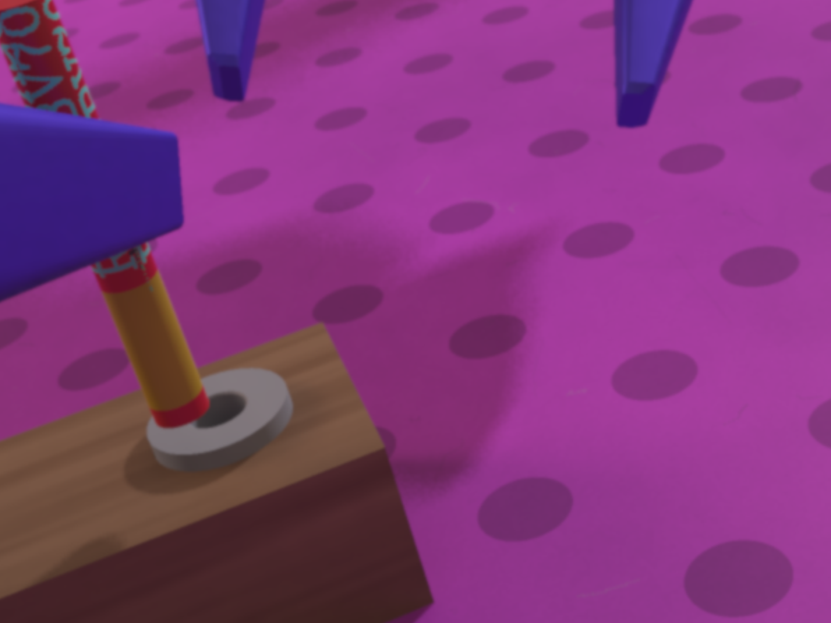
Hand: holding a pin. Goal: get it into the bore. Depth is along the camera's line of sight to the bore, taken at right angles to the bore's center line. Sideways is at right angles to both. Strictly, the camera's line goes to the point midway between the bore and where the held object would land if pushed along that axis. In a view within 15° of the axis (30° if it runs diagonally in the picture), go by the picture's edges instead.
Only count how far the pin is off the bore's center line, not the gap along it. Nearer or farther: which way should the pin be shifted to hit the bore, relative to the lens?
Farther
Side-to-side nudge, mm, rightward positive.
4.1 mm
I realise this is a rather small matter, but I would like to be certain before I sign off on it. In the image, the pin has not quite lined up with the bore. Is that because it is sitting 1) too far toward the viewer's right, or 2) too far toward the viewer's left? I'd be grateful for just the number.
2
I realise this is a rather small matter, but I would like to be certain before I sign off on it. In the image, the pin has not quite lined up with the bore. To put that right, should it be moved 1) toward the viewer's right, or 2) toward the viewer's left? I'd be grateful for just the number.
1
